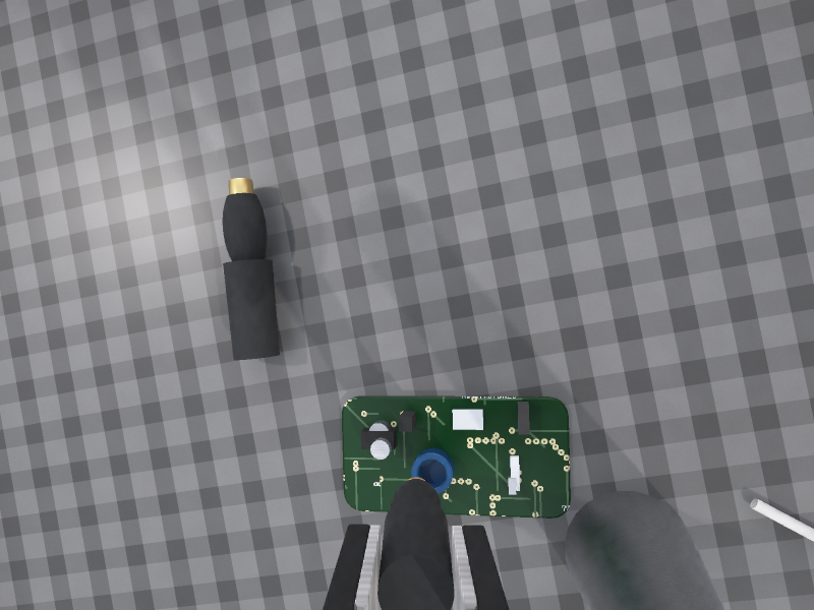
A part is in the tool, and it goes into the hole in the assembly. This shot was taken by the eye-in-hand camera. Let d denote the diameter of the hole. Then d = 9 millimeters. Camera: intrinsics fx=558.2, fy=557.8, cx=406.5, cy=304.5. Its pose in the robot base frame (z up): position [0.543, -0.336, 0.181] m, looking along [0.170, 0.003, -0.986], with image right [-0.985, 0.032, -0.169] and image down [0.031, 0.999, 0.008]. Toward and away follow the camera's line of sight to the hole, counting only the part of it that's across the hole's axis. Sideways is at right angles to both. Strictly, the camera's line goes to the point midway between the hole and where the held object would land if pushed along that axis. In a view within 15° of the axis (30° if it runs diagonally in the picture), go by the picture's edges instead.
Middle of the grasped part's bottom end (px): (416, 489)
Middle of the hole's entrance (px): (431, 474)
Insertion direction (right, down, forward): [0.17, -0.01, 0.99]
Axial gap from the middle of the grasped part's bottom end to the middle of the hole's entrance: 9 mm
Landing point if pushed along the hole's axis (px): (420, 480)
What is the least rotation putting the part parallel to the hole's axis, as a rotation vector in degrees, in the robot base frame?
[0, 9, 0]
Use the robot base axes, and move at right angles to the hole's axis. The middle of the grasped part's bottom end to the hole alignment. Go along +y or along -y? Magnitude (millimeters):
-y, 2 mm
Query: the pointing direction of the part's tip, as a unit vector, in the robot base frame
[0.15, 0.00, -0.99]
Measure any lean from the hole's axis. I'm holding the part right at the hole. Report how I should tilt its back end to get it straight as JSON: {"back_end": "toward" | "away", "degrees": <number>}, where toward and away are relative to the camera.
{"back_end": "away", "degrees": 4}
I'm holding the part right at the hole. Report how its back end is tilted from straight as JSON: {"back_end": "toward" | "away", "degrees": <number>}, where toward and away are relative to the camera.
{"back_end": "toward", "degrees": 4}
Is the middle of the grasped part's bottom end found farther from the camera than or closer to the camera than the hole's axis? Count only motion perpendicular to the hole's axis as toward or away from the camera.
Farther
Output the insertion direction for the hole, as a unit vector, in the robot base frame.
[0.00, 0.00, -1.00]
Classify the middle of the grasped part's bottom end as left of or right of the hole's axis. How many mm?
Left, 2 mm
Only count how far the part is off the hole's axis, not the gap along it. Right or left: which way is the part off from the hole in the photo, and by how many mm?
Left, 2 mm
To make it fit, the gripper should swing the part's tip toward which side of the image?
Right
